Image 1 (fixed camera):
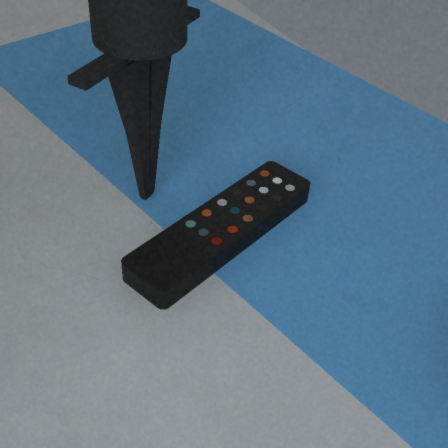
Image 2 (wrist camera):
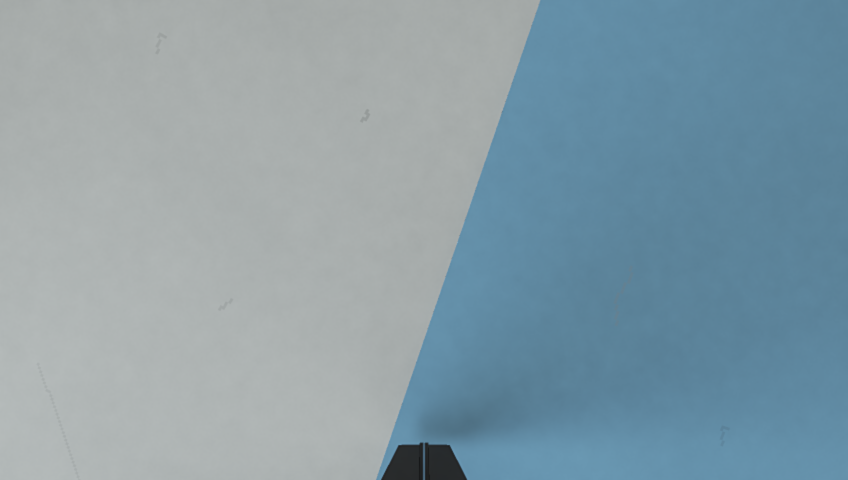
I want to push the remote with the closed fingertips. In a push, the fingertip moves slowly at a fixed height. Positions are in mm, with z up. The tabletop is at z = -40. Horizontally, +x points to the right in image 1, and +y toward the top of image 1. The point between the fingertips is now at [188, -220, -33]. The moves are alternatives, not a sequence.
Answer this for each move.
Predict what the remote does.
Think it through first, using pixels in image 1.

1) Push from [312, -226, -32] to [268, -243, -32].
Center of mass: [222, 227]
Path: [314, 206] to [256, 219]
Looking along the push, its line passes 1 mm right of the center of mass.
The fingertip meets that side 63° from head-on, so it slides along it, and the force ends up right of the center of mass.
That turns it counterclockwise.
Answer: It slides, and turns counterclockwise by about 10° (seen from above).

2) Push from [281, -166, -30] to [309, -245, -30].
Center of mass: [222, 227]
Path: [268, 153] to [314, 221]
Looking along the push, its line passes 63 mm left of the center of mass.
Pushing on the left turns it clockwise.
Answer: It slides, and turns clockwise by about 35° (seen from above).

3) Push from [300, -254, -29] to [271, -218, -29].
Center of mass: [222, 227]
Path: [302, 229] to [259, 194]
Looking along the push, its line passes 43 mm right of the center of mass.
Pushing on the right turns it counterclockwise.
Answer: It slides, and turns counterclockwise by about 20° (seen from above).

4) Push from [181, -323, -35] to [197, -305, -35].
Center of mass: [222, 227]
Path: [120, 304] to [148, 283]
The line of the push goes through the center of mass.
That leaves almost no lever to turn it.
Answer: It slides along with almost no turn.

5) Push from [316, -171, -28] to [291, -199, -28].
Center of mass: [222, 227]
Path: [314, 157] to [285, 178]
Looking along the push, its line passes 1 mm right of the center of mass.
That leaves almost no lever to turn it.
Answer: It slides along with almost no turn.

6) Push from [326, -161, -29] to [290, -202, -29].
Center of mass: [222, 227]
Path: [324, 152] to [283, 181]
The line of the push goes through the center of mass.
That leaves almost no lever to turn it.
Answer: It slides along with almost no turn.
